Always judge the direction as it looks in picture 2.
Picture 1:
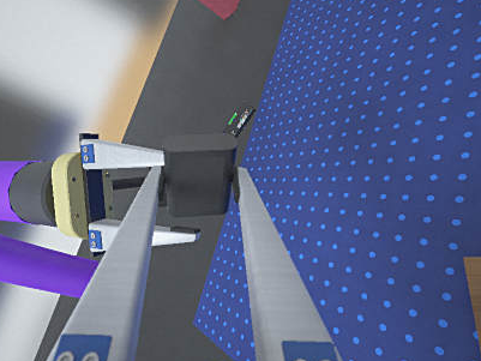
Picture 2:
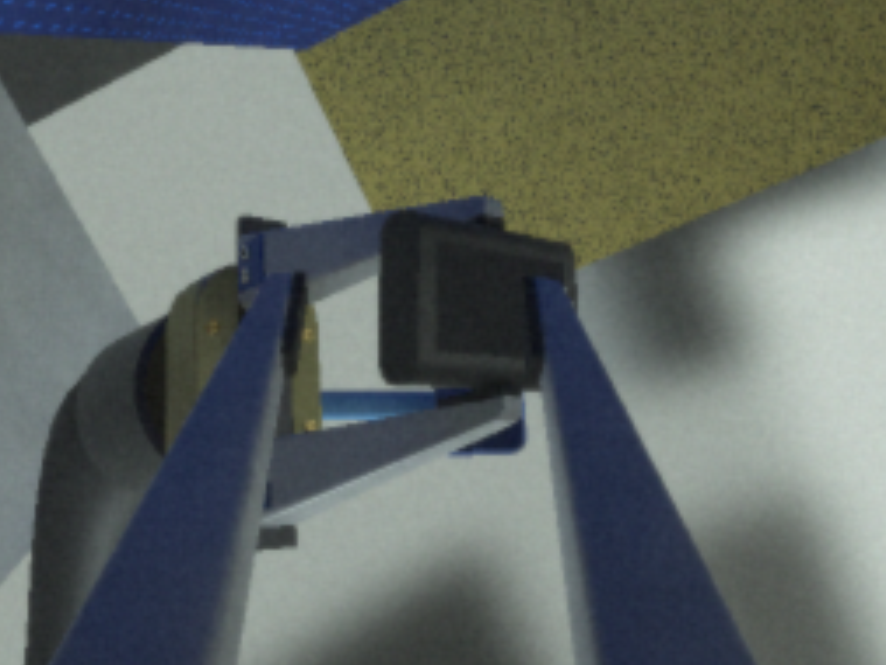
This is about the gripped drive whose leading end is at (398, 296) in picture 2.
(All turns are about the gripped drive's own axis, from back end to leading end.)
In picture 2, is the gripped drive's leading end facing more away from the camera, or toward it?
toward

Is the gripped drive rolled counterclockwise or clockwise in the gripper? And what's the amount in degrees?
clockwise, 6°

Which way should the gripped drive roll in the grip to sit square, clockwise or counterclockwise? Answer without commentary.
counterclockwise
